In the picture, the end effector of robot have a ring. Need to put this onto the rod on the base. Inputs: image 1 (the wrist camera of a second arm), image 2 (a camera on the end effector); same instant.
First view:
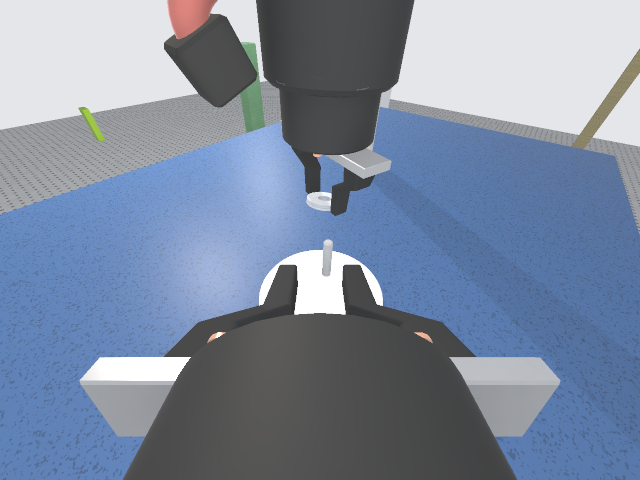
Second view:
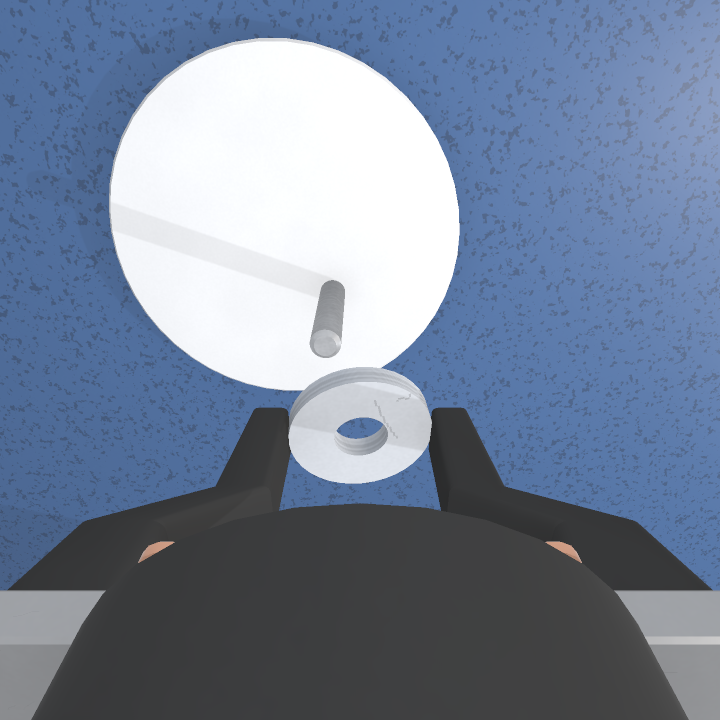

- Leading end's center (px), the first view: [323, 203]
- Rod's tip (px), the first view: [328, 241]
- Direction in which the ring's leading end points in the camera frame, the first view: [-0.11, 0.85, 0.52]
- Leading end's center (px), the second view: [358, 420]
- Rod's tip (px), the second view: [325, 346]
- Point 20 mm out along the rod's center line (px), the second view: [319, 386]
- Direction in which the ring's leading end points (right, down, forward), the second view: [-0.10, -0.60, 0.79]
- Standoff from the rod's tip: 33 mm
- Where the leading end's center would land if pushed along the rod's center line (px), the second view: [359, 346]
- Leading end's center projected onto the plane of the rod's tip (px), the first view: [322, 236]

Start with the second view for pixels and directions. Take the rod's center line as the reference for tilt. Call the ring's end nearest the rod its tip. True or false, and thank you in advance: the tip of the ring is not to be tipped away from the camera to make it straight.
False

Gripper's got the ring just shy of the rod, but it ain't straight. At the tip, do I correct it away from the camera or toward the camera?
Away

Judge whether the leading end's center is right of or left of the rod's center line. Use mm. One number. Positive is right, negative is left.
9

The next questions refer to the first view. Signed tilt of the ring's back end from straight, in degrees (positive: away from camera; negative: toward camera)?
+11°

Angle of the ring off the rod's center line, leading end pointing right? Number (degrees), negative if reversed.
-4
